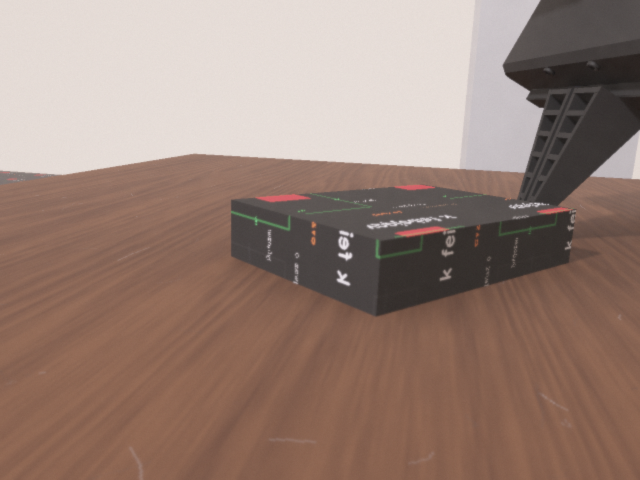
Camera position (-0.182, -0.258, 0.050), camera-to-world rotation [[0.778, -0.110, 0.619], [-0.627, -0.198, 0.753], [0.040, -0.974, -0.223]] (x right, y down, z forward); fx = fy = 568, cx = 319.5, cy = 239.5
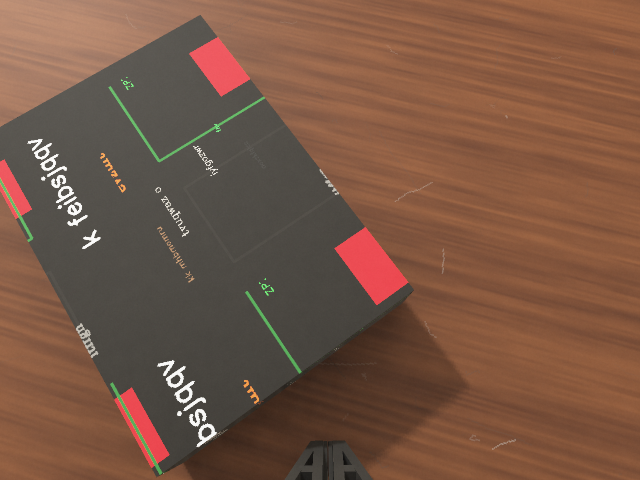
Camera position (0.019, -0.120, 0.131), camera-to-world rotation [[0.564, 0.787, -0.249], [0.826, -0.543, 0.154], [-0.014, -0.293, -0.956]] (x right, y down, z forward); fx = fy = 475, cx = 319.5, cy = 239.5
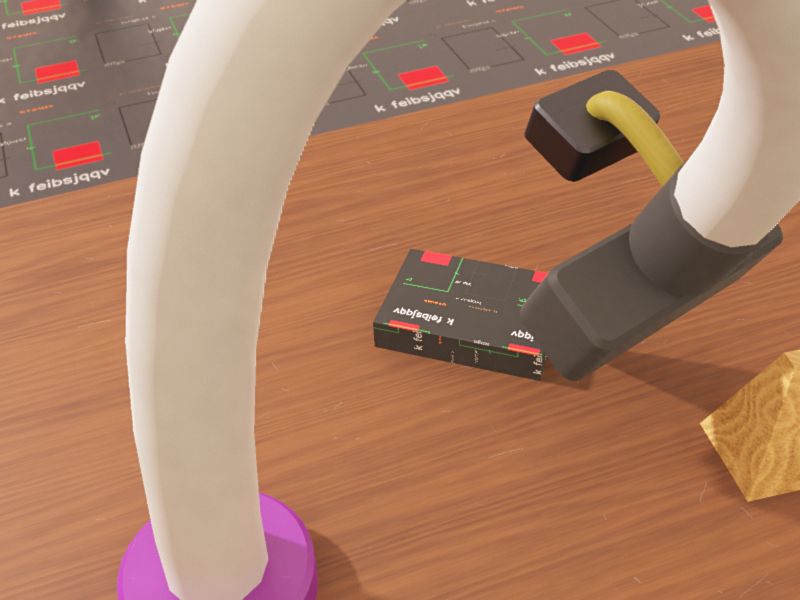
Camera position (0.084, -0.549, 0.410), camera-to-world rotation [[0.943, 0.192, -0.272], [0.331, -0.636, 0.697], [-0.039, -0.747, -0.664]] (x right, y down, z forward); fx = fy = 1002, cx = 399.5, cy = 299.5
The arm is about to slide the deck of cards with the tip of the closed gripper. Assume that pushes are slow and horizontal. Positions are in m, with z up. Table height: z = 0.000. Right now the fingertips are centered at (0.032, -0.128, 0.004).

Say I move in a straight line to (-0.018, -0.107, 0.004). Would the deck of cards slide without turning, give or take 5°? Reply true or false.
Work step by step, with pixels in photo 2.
The push goes from (327, 448) to (289, 243).
In photo 2, it goes mostly up.
The center of mass is at (192, 224). Projected to the push's height, it's at (197, 231).
The push's line passes right of the center of mass.
Pushing up, right of the center of mass, turns it counterclockwise.
Answer: false
